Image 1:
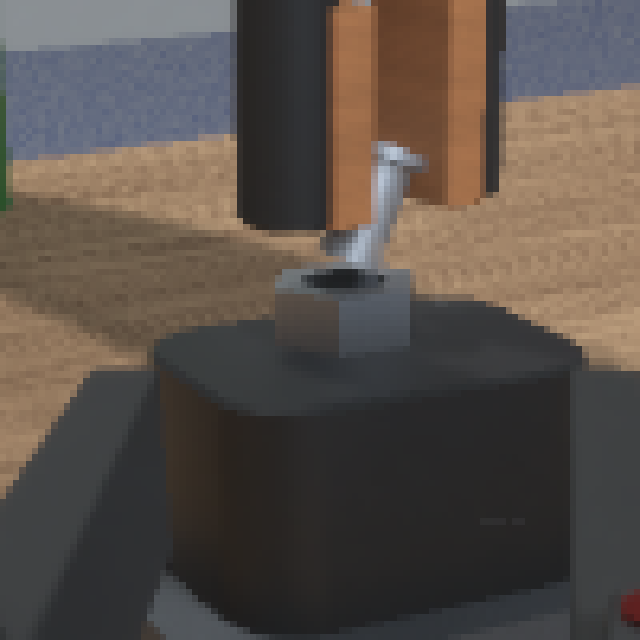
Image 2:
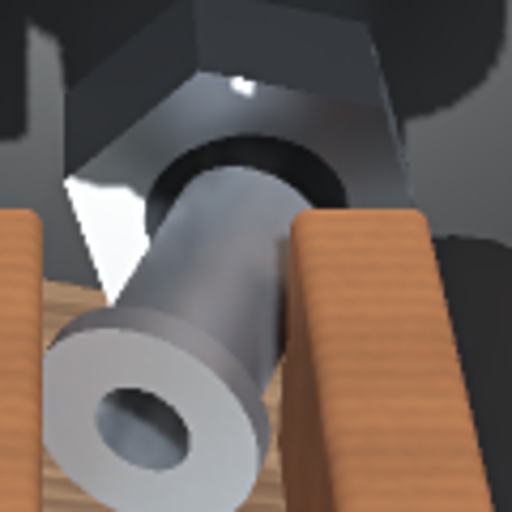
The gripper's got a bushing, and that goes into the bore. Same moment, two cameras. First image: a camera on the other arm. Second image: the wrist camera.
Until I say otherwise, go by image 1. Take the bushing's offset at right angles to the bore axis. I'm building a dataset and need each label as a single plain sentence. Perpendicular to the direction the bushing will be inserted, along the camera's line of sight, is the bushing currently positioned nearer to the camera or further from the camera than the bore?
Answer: It is positioned nearer to the camera.
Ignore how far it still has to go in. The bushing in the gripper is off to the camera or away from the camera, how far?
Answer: To the camera, 0.8 mm.
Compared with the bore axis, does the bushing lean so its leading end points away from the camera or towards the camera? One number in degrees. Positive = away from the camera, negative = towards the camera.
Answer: -14
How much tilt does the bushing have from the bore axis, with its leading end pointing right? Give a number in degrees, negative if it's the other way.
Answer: -19
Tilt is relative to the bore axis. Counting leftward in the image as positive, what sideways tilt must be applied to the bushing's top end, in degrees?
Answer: 19°
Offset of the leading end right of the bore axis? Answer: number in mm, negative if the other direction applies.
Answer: 0.6
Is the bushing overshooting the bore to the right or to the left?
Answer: right
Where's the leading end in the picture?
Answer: (348, 261)
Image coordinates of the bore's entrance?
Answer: (344, 280)
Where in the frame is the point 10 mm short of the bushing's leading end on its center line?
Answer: (369, 197)
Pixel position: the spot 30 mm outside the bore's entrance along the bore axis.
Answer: (340, 78)
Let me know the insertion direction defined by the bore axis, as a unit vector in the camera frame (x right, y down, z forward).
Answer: [0.00, 0.95, 0.32]
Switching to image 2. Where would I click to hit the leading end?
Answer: (251, 235)
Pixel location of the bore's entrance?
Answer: (246, 216)
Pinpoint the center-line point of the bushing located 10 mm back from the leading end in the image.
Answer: (193, 338)
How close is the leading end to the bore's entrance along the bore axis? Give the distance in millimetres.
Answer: 3.0 mm
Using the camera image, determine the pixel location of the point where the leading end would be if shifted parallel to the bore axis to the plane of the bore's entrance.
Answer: (247, 203)
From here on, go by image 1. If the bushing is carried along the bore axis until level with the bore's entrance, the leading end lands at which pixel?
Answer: (348, 281)
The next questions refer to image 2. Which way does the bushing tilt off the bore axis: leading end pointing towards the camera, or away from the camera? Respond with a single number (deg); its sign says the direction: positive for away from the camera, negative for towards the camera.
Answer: 5
